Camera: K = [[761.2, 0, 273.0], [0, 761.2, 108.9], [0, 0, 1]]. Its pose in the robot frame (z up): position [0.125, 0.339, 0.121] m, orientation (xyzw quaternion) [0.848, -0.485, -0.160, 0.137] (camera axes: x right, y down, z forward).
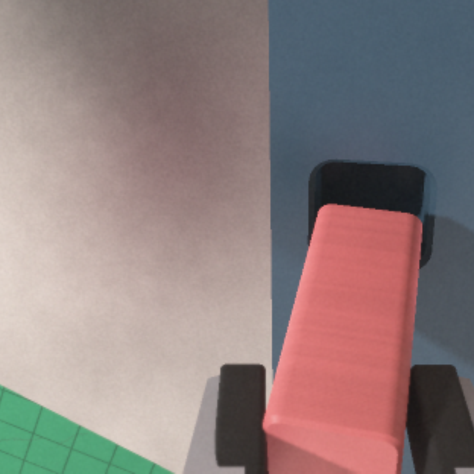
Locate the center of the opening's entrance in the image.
(370, 217)
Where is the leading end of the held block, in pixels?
(368, 245)
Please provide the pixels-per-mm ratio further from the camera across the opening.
5.0
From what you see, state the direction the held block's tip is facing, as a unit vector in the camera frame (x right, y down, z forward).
[0.22, -0.53, 0.82]
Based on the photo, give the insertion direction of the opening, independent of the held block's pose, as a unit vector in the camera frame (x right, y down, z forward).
[0.14, -0.39, 0.91]
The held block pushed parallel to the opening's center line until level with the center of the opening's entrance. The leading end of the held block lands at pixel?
(368, 239)
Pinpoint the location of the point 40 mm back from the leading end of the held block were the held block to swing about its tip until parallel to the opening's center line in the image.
(360, 422)
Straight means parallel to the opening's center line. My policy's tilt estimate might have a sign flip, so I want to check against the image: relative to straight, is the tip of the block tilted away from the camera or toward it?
The tip is tilted toward the camera.
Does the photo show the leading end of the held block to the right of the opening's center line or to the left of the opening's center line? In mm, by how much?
Left, 0.2 mm
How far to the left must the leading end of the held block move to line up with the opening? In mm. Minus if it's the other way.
-0.2
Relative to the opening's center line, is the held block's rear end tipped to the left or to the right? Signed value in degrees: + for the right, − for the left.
-5
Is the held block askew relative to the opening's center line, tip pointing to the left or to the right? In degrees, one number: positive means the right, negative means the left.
5
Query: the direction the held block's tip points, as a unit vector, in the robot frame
[0.18, 0.01, -0.98]
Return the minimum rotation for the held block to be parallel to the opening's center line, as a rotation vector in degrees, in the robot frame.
[0, 10, 0]
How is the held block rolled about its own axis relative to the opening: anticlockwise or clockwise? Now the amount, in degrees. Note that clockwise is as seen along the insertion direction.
Clockwise, 1°
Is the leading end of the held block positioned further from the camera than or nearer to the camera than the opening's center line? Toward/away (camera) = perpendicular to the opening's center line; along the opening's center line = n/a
Further
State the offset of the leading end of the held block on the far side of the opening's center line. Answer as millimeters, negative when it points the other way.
4.5
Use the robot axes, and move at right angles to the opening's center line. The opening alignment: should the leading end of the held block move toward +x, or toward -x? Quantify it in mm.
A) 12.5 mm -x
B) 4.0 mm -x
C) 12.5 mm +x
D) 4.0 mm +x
D
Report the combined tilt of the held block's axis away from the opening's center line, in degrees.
10°
